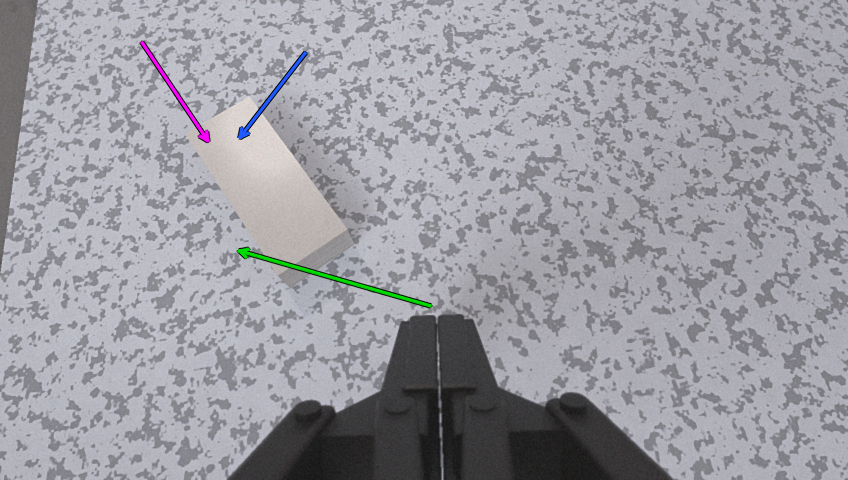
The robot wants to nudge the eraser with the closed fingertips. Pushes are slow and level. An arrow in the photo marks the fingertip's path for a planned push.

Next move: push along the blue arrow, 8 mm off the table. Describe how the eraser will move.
It slides, and turns counterclockwise by about 40° (seen from above).
